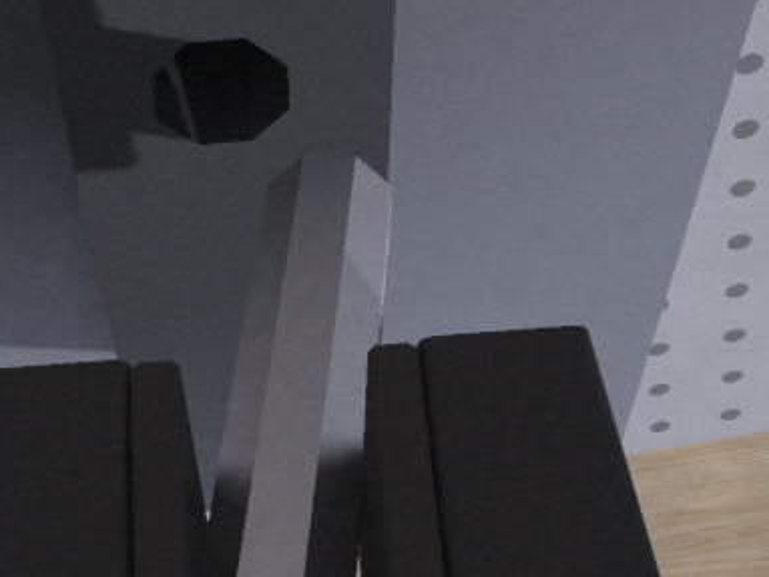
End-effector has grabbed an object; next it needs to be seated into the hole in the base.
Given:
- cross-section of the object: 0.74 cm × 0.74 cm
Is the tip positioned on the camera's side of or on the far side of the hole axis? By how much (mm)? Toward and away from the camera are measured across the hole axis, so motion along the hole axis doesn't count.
Far side, 1.9 mm

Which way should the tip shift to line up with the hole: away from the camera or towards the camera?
Towards

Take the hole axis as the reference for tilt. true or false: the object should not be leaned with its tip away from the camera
true

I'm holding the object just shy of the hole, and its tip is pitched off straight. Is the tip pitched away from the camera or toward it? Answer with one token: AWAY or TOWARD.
AWAY

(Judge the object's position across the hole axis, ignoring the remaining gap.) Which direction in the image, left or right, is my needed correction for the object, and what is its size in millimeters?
Left, 6.3 mm

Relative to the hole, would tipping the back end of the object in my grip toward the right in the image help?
Yes

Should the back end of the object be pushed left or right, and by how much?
Right, 9°
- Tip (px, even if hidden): [330, 198]
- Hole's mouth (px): [221, 93]
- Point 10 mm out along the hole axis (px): [226, 213]
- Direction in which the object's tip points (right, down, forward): [0.15, -0.79, 0.59]

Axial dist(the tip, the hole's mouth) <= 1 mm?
No
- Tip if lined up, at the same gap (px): [225, 185]
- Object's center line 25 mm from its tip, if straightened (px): [366, 557]
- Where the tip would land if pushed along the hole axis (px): [321, 106]
